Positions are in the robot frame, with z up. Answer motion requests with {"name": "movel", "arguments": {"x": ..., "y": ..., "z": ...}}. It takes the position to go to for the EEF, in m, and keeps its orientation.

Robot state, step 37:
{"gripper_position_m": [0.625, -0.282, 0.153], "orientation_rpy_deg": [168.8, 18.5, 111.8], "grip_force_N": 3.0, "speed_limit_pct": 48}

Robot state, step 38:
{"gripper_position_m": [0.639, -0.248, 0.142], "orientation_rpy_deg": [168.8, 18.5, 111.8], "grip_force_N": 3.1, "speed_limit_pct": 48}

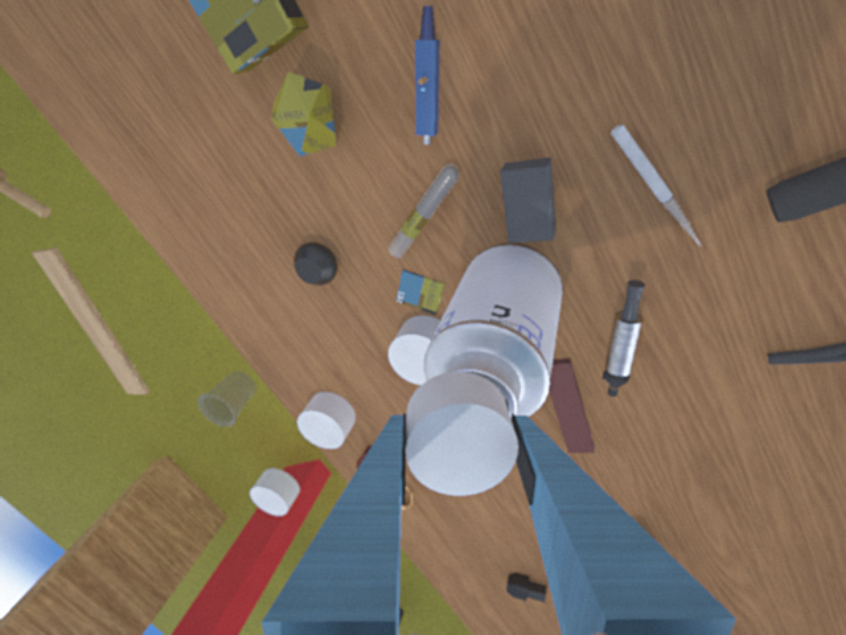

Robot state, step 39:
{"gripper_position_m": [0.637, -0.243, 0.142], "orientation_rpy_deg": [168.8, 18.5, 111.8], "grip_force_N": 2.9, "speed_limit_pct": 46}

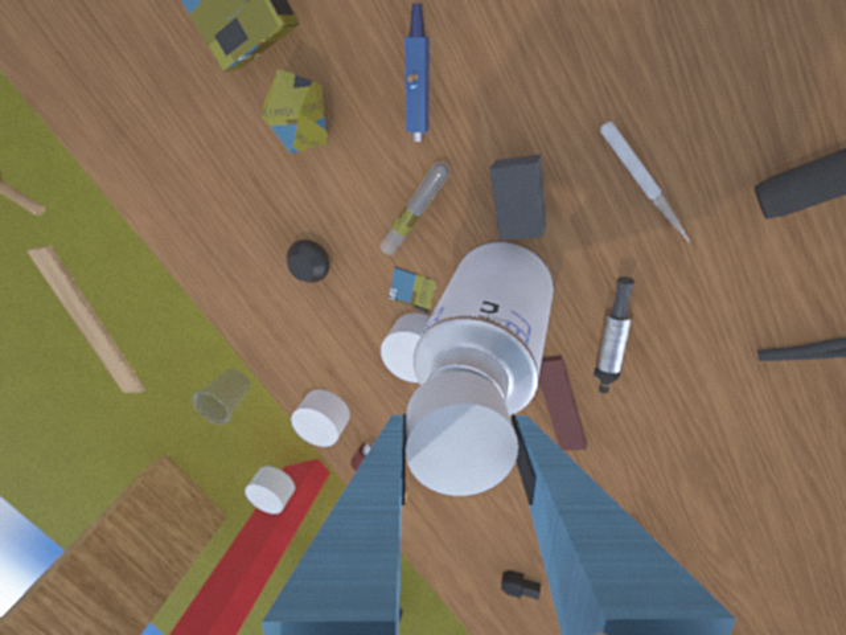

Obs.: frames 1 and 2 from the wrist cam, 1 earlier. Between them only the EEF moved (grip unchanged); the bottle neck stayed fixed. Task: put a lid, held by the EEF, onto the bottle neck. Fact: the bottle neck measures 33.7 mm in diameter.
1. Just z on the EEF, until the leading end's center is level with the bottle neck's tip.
{"name": "movel", "arguments": {"x": 0.637, "y": -0.243, "z": 0.129}}
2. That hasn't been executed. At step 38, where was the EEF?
[0.639, -0.248, 0.142]
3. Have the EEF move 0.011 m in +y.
{"name": "movel", "arguments": {"x": 0.637, "y": -0.232, "z": 0.142}}
